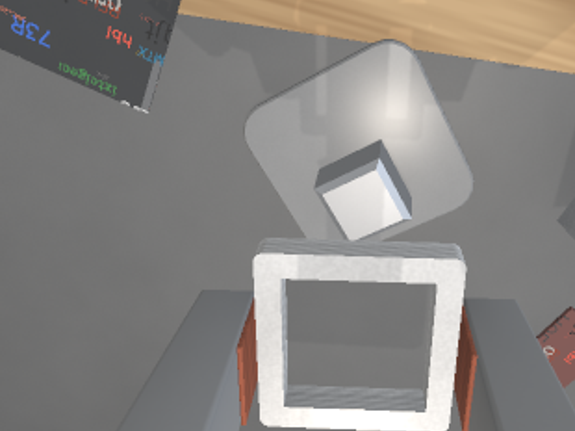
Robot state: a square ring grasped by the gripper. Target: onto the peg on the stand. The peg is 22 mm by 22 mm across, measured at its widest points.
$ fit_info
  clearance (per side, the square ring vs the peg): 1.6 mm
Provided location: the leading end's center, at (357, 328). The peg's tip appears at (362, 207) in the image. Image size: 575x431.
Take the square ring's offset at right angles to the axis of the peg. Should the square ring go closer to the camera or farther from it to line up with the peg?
Farther

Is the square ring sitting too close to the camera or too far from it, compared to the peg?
Too close

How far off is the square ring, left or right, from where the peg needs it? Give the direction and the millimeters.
1.7 mm right

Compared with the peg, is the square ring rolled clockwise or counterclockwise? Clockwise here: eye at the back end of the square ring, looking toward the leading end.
Clockwise

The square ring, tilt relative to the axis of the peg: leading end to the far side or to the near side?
Far side

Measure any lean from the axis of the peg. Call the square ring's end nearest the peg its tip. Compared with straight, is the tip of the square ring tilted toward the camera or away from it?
The tip is tilted 8° away from the camera.
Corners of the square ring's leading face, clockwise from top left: (258, 236), (461, 242), (444, 409), (265, 403)
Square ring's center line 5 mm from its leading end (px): (356, 342)
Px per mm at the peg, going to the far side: 3.0
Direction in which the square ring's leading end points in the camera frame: [0.04, -0.44, 0.90]
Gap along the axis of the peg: 85.0 mm
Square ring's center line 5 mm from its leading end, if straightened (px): (355, 345)
